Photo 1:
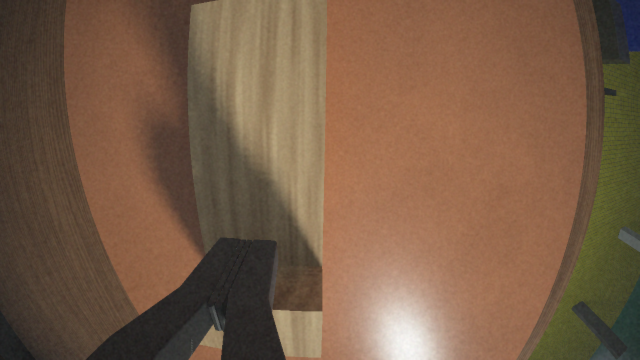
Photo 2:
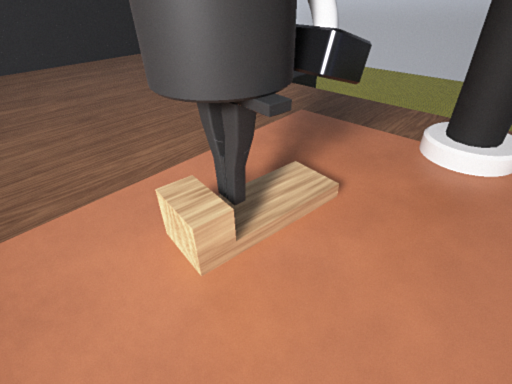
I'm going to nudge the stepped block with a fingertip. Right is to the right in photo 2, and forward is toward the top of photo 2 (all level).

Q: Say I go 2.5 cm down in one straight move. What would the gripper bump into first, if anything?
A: The stepped block
